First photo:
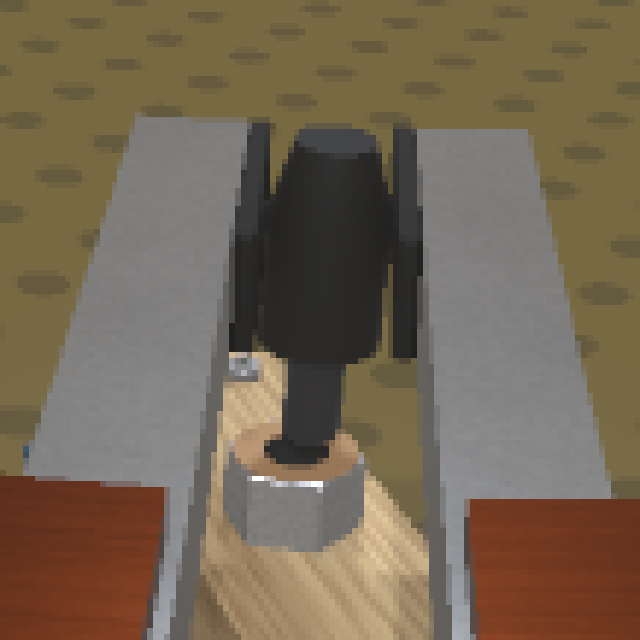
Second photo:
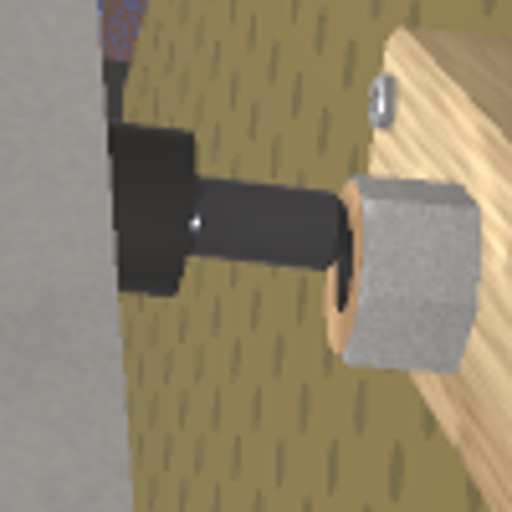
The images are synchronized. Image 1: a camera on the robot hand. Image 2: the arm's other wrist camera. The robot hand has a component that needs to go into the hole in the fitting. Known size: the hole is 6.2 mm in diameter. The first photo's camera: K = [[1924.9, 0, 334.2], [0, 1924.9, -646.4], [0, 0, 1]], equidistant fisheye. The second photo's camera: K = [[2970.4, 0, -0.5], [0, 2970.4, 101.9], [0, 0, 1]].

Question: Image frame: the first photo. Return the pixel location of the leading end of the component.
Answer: [309, 437]
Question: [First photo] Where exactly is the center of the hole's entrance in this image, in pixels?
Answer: [296, 450]
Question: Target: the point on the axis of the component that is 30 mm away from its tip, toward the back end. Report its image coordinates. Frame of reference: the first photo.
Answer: [335, 155]
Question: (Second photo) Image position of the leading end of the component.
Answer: [341, 232]
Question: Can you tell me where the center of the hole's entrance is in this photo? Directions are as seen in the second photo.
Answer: [344, 268]
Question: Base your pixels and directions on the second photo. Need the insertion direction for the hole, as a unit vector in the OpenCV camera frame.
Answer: [0.99, 0.09, 0.07]
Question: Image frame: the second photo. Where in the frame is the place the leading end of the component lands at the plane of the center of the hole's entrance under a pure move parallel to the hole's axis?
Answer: [344, 233]
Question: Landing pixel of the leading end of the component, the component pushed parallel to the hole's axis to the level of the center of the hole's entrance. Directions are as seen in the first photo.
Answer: [309, 439]
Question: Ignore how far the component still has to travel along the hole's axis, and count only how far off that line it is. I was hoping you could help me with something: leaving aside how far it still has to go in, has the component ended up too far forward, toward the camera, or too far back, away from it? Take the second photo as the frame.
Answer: back
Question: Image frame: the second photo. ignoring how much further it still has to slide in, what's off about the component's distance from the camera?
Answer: it's too far
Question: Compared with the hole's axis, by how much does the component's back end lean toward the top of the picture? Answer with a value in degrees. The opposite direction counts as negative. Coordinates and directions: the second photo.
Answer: +1
